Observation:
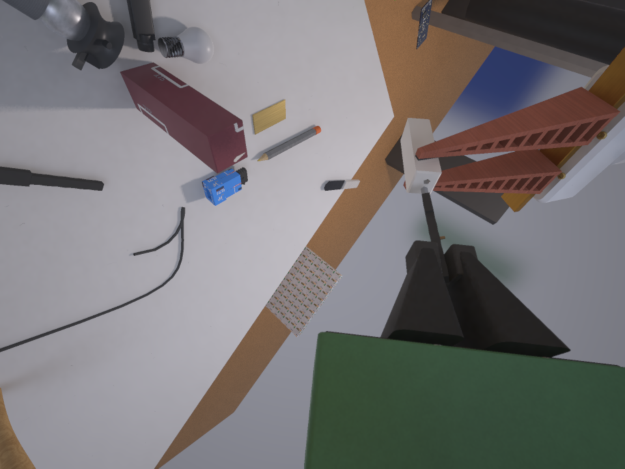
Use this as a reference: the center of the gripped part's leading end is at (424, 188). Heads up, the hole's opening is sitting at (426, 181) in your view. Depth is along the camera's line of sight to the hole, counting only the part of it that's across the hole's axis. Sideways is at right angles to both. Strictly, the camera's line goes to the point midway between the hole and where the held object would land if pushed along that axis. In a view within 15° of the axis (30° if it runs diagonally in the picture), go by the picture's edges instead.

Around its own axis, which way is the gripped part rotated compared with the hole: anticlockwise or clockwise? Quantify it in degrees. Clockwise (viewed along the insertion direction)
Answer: Can't tell exactly from this view: somewhere between 14° anticlockwise and 65° anticlockwise. A closer look or another angle would help.
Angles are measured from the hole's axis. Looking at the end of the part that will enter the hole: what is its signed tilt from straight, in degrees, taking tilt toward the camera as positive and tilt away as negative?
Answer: -4°
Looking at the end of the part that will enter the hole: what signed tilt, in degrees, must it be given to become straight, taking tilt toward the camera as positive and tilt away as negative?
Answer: 4°
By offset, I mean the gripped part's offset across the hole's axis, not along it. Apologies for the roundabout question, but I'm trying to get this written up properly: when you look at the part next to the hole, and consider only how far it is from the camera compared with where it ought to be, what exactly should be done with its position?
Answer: Move it closer to the camera
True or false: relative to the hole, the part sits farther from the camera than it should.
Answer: True
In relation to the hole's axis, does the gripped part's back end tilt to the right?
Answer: yes
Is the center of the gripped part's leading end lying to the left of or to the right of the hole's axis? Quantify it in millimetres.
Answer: 2 mm left
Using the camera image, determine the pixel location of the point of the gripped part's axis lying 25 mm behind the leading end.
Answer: (430, 218)
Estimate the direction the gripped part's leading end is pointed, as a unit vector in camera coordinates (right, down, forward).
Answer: [0.11, -0.77, 0.63]
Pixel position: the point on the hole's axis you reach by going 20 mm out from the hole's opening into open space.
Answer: (431, 206)
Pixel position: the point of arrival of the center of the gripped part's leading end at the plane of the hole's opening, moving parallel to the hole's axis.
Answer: (423, 186)
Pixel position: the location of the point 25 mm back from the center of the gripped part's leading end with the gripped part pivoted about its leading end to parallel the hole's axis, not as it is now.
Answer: (429, 220)
